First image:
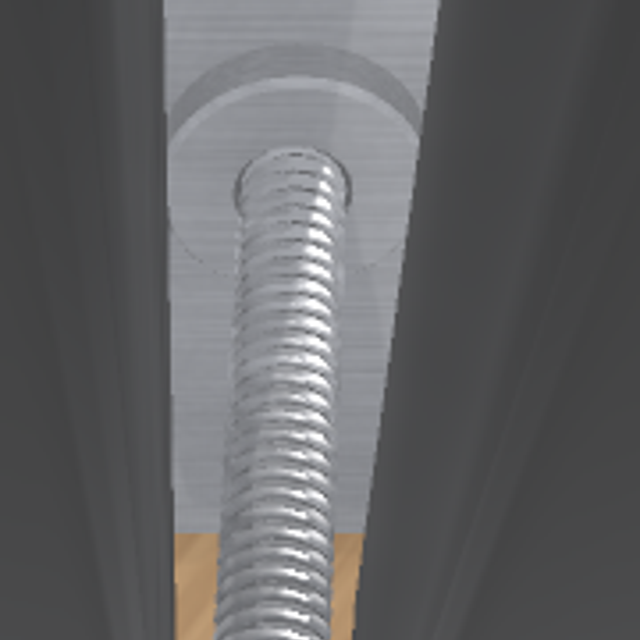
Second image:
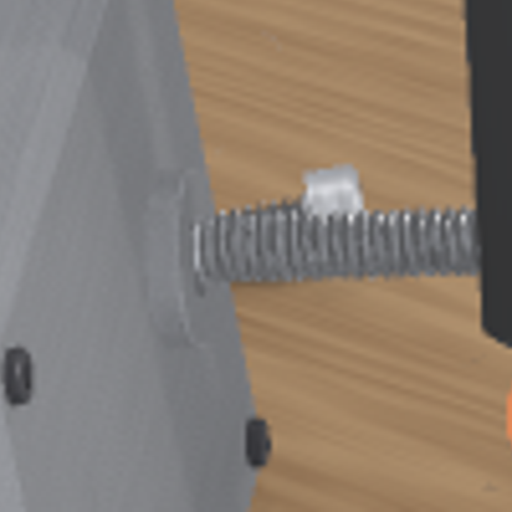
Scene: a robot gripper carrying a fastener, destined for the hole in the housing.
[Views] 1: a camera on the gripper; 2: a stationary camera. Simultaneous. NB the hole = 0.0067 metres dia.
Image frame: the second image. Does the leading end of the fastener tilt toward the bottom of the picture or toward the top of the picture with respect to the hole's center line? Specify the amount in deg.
1° up

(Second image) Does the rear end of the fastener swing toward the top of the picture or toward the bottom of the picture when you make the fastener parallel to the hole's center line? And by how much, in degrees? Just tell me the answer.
1° up

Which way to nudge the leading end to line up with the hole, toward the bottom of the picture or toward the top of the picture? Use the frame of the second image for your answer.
Down

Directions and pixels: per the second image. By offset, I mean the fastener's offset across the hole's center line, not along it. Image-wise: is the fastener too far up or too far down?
Too far up

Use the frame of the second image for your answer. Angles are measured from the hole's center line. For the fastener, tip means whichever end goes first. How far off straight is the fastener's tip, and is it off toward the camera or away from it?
2°, away from the camera

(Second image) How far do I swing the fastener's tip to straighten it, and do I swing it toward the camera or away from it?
2°, toward the camera

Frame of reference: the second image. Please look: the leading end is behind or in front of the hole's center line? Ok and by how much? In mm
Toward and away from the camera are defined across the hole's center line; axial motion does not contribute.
0.5 mm in front
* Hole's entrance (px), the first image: (292, 193)
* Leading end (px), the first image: (293, 184)
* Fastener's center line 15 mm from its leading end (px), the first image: (283, 394)
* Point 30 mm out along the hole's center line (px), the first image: (294, 635)
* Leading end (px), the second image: (200, 249)
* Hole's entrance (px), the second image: (199, 258)
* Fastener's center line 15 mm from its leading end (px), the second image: (372, 244)
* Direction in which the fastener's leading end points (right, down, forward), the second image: [-0.97, 0.07, 0.22]
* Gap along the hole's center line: 0.3 mm
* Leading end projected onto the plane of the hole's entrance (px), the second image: (197, 249)
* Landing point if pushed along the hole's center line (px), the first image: (293, 180)

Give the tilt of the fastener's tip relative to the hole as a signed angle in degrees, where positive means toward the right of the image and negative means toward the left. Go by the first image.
+2°
